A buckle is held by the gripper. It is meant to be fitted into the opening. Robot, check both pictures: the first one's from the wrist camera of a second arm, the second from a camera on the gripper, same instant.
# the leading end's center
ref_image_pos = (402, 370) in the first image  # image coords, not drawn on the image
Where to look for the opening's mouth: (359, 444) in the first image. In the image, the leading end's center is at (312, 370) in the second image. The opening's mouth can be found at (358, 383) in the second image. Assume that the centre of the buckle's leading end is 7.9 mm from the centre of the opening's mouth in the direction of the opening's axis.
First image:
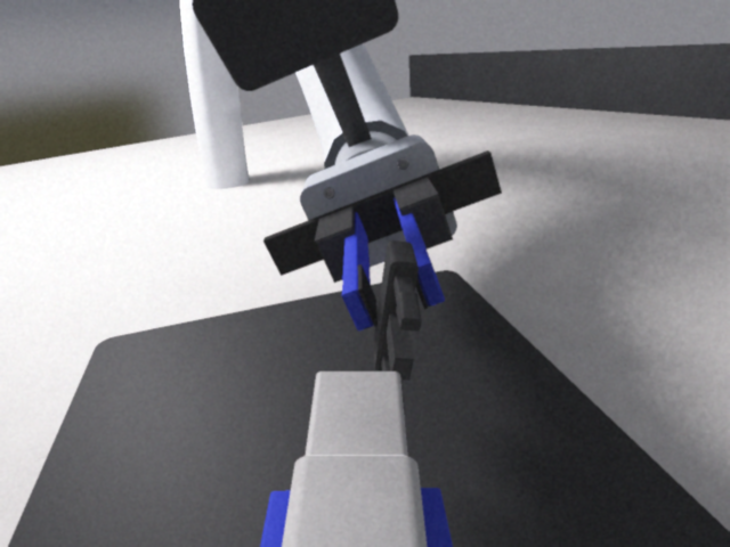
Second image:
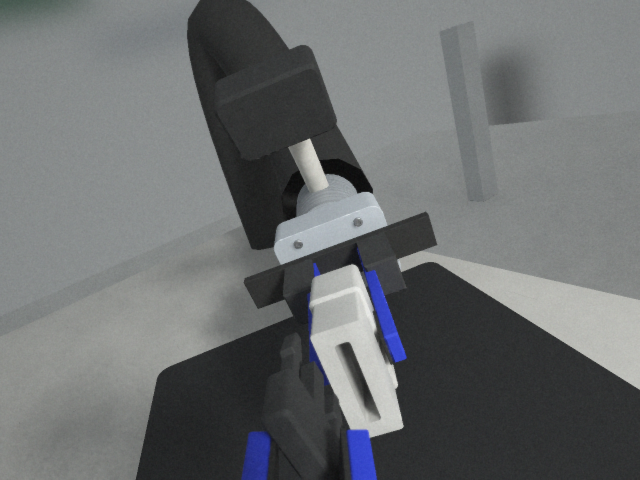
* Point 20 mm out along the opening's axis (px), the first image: (360, 382)
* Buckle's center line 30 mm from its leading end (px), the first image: (392, 302)
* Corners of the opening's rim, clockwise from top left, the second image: (333, 346), (349, 341), (381, 419), (366, 423)
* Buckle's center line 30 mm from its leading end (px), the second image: (311, 455)
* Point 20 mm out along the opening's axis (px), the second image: (363, 430)
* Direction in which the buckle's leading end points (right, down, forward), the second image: [-0.01, -0.35, 0.94]
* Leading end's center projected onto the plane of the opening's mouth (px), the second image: (313, 354)
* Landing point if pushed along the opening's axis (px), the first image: (405, 396)
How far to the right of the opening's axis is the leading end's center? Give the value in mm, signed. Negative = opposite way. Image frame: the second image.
-14
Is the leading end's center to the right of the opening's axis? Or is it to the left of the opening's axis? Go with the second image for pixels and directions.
Left
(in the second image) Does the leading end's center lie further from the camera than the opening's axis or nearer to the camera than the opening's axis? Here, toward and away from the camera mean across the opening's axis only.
Nearer
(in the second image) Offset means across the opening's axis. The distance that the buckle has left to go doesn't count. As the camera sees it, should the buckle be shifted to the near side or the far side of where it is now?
the far side
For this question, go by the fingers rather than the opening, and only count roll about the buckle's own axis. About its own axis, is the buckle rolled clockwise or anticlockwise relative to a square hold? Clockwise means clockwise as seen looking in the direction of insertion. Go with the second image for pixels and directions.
Anticlockwise
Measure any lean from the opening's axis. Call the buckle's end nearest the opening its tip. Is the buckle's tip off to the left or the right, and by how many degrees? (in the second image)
The left, 2°
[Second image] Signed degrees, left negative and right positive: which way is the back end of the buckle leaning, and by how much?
+2°
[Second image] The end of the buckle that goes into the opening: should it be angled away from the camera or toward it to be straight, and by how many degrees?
Away from the camera, 2°
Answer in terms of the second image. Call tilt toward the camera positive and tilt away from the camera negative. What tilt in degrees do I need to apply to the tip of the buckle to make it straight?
-2°
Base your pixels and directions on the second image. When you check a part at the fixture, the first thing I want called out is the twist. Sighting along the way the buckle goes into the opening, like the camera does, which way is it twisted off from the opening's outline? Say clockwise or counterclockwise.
counterclockwise
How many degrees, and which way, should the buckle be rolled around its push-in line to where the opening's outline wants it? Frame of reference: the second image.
6° clockwise.
